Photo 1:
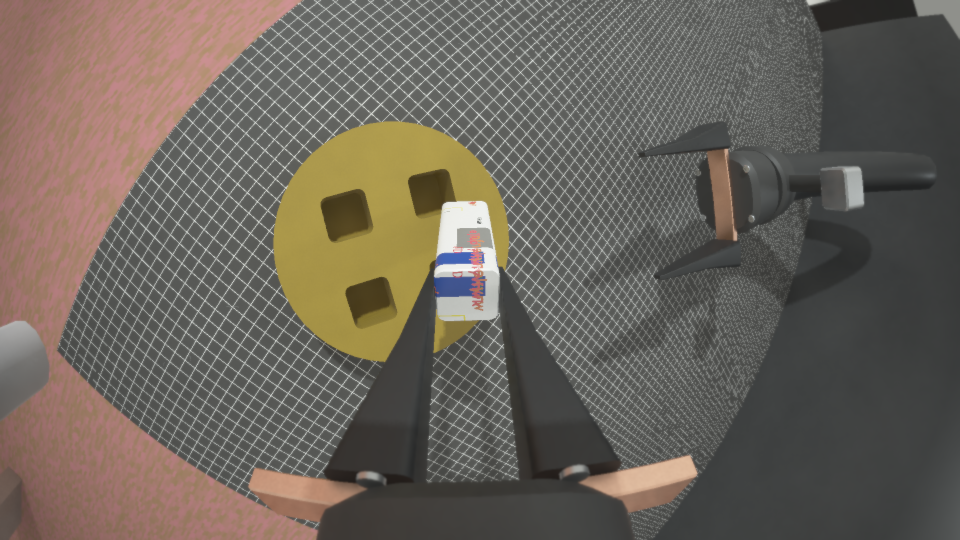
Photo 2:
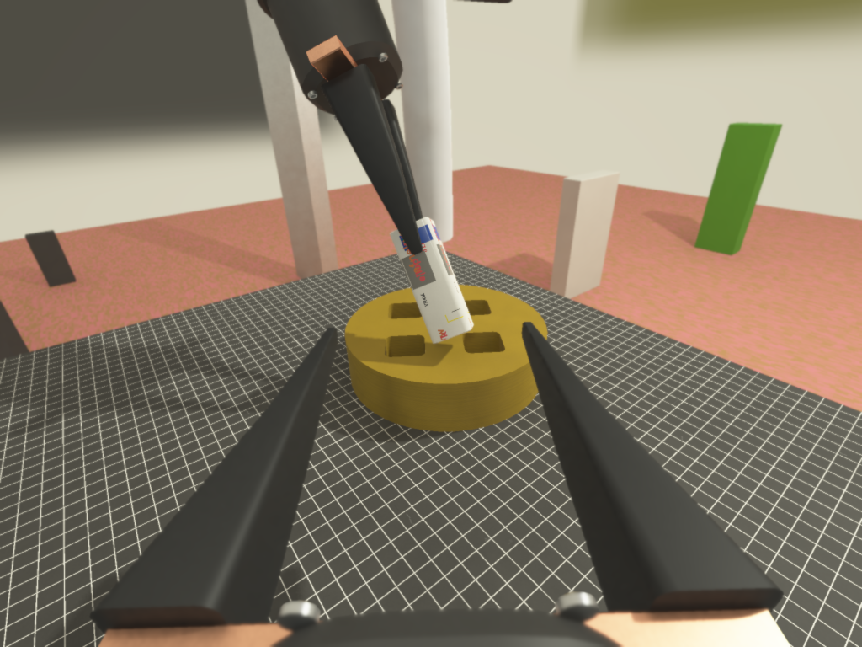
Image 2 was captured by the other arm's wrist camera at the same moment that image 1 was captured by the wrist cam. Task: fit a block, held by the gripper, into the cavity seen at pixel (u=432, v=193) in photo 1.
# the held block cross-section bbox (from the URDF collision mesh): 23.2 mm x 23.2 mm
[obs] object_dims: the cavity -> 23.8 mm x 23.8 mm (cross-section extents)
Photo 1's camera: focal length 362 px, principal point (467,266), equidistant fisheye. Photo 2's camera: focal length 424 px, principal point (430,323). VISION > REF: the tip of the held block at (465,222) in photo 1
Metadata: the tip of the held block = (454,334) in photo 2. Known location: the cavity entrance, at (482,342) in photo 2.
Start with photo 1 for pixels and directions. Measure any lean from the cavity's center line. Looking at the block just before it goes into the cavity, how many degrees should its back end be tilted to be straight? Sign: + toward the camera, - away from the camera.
-24°
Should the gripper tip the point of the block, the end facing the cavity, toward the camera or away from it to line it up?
Toward the camera
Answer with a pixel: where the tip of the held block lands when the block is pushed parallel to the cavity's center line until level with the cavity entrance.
(457,222)
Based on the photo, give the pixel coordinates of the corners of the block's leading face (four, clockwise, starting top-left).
(442,202), (486,201), (486,240), (444,241)
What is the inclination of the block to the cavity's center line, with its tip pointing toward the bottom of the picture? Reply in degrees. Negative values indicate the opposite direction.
-22
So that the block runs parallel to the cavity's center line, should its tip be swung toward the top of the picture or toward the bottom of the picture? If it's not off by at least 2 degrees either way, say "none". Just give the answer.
down
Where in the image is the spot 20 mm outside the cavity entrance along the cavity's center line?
(444,189)
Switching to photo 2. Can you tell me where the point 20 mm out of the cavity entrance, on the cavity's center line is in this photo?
(484,312)
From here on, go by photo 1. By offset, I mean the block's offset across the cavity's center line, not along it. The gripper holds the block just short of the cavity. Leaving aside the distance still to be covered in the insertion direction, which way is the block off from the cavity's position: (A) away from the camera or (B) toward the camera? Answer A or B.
A
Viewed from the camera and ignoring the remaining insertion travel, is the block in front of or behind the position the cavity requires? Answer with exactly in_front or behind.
behind
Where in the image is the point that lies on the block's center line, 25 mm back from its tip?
(465,244)
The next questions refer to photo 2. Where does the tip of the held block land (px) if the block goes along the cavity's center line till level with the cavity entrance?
(454,352)
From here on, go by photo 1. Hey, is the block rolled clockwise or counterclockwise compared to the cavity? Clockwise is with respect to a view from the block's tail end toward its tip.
clockwise
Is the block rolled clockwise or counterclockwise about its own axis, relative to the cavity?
clockwise
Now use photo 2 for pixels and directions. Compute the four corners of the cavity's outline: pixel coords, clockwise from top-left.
(461,333), (498,331), (506,351), (465,353)
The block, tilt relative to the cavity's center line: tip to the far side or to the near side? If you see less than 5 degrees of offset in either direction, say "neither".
near side
